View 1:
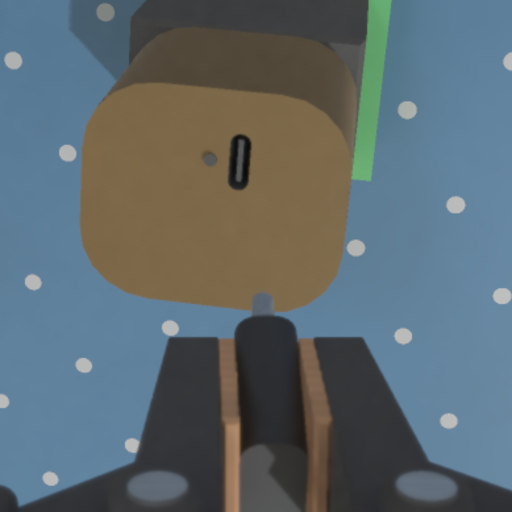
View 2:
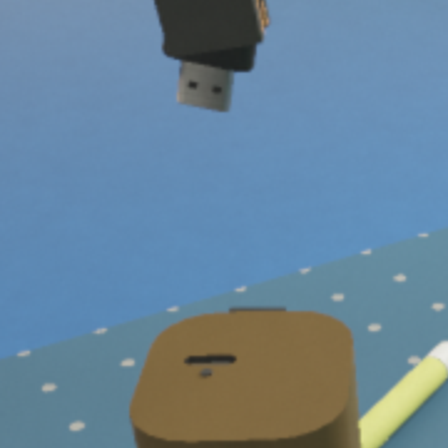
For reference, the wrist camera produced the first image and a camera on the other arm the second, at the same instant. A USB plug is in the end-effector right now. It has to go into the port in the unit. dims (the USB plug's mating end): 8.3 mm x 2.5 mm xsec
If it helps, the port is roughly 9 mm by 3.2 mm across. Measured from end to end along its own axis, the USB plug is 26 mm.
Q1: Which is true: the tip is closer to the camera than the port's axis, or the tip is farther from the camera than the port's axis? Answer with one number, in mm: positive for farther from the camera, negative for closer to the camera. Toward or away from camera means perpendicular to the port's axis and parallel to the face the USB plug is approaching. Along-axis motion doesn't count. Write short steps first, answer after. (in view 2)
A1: View 2: tip at (203, 107), port at (210, 359)
View 1: tip at (261, 318), port at (239, 162)
Let g be the gap along the axis, d the offset away from view 2's camera, and s the offset to the right in view 2
s ≈ 5.1 mm
In view 2 it looks 39.5 mm out along the axis: 0.86 g + 0.51 d - 0.01 s = 39.5
In view 1 it looks 8.4 mm across the axis (right is positive): 0.9 d + 0.43 s = 8.4
Solving: g = 41.9 mm, d = 6.9 mm
Answer: 6.9

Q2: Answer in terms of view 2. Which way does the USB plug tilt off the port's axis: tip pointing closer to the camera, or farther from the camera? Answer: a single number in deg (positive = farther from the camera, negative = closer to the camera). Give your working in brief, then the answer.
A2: If it were straight, the USB plug would be seen about 70° from end-on
It's seen about 77° from end-on
Its back end leans 77 - 70 = 7° farther from the camera, so its tip points closer to the camera
Answer: -7

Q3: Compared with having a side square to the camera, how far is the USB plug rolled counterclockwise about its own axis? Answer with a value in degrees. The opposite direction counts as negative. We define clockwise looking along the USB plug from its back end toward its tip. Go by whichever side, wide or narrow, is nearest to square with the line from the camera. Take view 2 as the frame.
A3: -5
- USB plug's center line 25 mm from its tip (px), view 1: (271, 485)
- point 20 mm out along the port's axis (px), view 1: (222, 212)
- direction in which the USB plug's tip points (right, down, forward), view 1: [0.00, -0.52, 0.85]
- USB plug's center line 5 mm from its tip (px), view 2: (206, 75)
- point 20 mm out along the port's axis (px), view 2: (193, 255)
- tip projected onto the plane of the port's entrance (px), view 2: (236, 336)
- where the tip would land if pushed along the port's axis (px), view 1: (289, 190)

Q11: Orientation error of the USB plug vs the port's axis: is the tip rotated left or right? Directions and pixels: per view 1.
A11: left

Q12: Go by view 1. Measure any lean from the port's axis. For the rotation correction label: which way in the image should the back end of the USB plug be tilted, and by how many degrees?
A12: Left, 11°

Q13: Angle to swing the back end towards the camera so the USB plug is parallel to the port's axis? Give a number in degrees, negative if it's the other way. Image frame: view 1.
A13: 11

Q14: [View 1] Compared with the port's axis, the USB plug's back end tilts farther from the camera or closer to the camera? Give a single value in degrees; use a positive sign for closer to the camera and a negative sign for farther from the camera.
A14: -11
